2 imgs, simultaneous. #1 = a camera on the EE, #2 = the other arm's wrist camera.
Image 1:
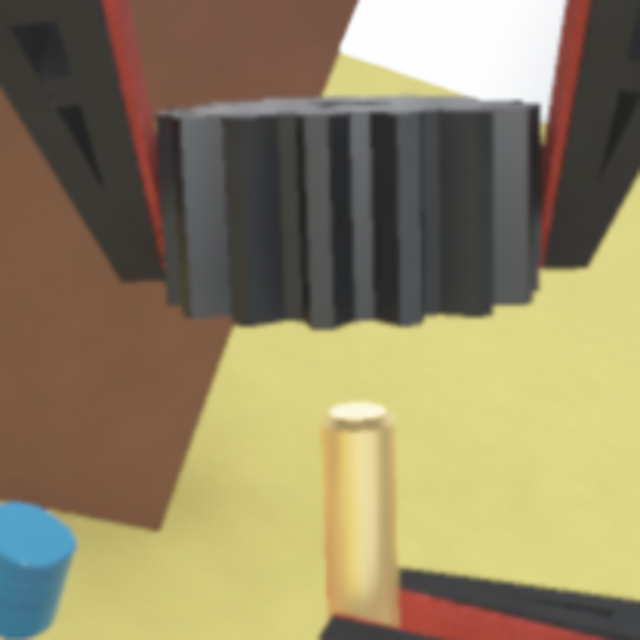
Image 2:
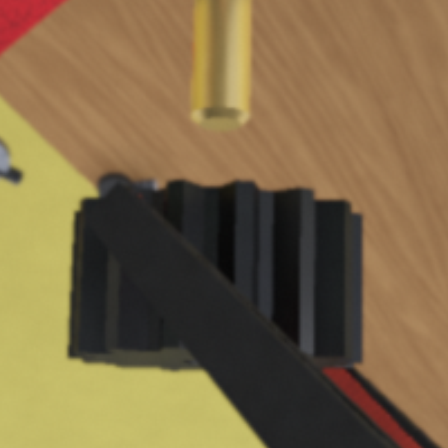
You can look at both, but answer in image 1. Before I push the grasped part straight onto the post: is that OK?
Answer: Yes. It's lined up and straight, so guide it straight on.
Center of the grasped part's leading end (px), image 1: (353, 290)
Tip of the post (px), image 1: (357, 410)
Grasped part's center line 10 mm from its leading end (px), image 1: (350, 184)
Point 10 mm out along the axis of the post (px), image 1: (354, 307)
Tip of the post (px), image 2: (220, 124)
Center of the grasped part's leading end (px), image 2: (218, 216)
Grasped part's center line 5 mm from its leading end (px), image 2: (217, 257)
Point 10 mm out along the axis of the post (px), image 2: (218, 203)
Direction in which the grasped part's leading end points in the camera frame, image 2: [0.02, -0.99, 0.15]
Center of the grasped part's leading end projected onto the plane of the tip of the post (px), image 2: (220, 124)
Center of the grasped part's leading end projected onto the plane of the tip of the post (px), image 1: (356, 410)
